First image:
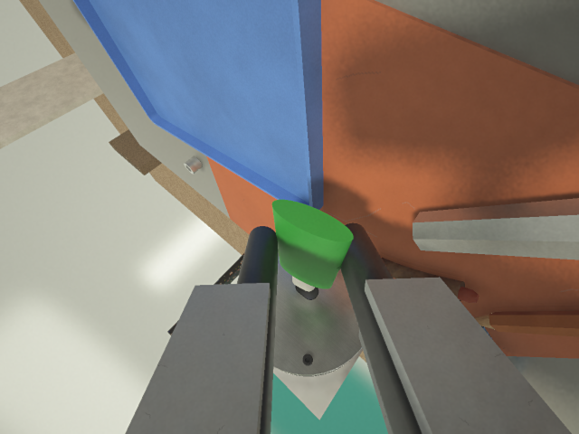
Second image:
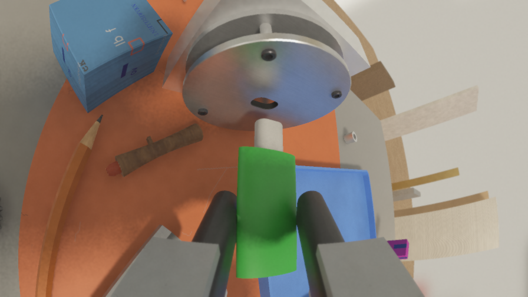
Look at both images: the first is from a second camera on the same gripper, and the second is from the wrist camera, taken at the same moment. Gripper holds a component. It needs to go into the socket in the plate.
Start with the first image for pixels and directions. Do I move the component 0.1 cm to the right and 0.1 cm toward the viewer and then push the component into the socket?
Not yet. Tilt the component's rear end 4° to the left and 3° away from the viewer, pivoting on its tip. Turn it 11° clockwise, as seen from its rear end. Then make that move, and guide it straight in.
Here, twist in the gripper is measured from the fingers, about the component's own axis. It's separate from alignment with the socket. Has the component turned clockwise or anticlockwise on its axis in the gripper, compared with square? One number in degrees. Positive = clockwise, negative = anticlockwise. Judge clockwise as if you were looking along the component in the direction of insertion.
30
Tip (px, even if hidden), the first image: x=304, y=281
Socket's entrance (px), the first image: x=306, y=288
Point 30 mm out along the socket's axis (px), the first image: x=304, y=272
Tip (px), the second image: x=268, y=123
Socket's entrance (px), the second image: x=264, y=103
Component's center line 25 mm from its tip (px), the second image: x=268, y=168
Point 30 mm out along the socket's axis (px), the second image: x=268, y=155
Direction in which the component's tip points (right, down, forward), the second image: [0.00, -0.95, 0.32]
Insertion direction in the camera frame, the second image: [-0.08, -0.96, 0.27]
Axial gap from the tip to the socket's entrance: 1.2 cm
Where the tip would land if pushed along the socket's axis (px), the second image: x=266, y=104
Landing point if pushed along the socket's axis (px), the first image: x=304, y=287
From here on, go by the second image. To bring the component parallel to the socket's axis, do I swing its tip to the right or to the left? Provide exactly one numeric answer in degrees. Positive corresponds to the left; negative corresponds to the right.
5
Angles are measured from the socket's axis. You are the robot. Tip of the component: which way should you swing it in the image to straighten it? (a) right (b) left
b
